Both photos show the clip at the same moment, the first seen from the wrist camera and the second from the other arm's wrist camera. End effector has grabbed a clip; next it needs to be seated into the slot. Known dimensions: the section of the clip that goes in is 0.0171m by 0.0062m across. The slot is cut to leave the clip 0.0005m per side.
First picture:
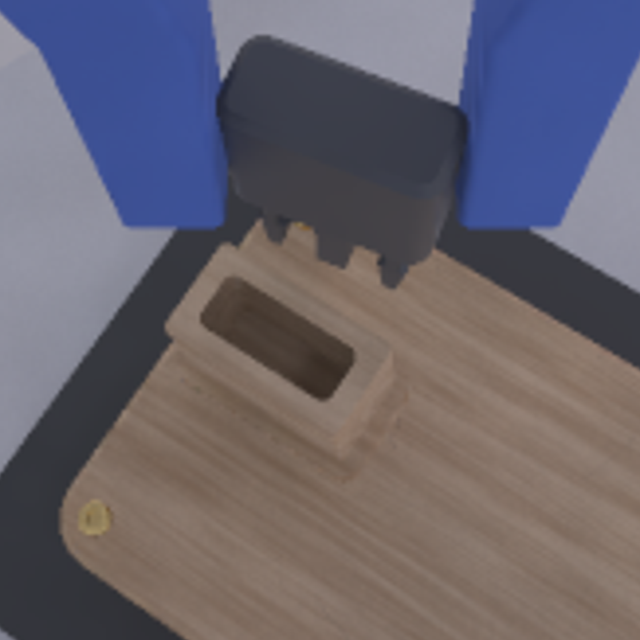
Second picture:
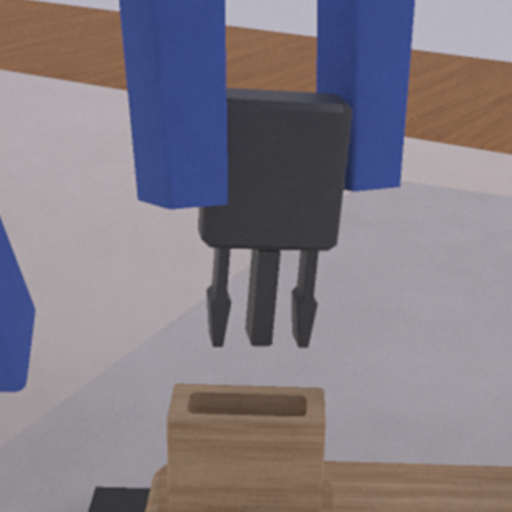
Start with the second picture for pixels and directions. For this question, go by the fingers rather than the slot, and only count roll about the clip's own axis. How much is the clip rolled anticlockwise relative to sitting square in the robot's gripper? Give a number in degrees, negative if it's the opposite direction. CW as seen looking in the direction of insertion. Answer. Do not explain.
-22

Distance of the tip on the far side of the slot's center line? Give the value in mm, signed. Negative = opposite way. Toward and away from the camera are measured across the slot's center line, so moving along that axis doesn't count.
12.2

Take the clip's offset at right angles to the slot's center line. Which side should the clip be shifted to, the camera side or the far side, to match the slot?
The camera side, 12.2 mm.

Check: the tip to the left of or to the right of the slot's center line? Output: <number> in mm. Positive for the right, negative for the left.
1.4

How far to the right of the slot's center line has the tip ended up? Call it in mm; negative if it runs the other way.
1.4

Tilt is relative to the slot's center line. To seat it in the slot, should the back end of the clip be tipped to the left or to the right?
left

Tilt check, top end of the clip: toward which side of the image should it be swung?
Left

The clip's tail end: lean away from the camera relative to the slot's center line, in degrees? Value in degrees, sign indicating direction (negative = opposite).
1

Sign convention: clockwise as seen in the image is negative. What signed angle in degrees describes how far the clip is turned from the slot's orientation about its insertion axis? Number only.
11

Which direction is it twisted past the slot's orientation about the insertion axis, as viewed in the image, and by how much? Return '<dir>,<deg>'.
counterclockwise,11
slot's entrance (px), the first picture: (277,337)
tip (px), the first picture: (341,241)
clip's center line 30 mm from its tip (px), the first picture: (341,148)
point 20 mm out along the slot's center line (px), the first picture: (256,290)
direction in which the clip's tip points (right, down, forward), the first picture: [0.00, 0.34, 0.94]
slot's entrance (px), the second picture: (247,404)
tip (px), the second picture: (258,339)
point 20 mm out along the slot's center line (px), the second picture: (249,281)
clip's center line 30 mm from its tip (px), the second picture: (274,156)
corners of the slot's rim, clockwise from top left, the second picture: (190,391), (306,395), (307,417), (186,413)
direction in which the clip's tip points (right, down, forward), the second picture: [-0.09, 0.91, 0.39]
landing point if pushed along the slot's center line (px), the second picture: (257,369)
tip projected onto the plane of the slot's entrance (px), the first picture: (344,254)
